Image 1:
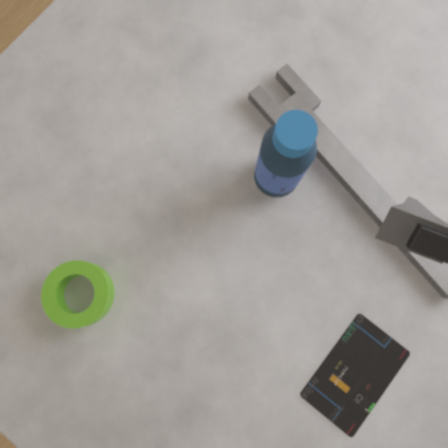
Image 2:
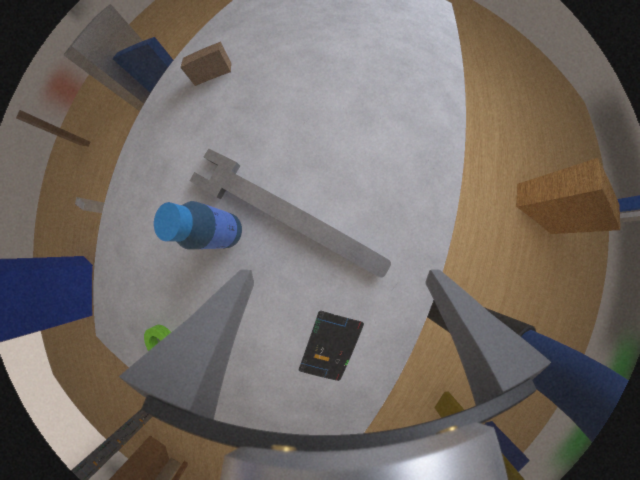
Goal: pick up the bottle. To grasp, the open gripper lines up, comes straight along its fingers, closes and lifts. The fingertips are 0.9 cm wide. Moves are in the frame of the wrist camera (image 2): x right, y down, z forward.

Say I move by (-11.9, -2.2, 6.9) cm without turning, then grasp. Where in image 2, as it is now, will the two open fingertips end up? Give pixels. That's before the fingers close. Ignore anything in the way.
(163, 235) and (240, 235)

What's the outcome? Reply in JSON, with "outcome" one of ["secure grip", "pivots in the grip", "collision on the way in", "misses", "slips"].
{"outcome": "secure grip"}

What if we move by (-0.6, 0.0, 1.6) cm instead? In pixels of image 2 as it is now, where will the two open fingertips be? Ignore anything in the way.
(251, 271) and (404, 272)

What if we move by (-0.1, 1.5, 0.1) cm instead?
(253, 304) and (423, 303)
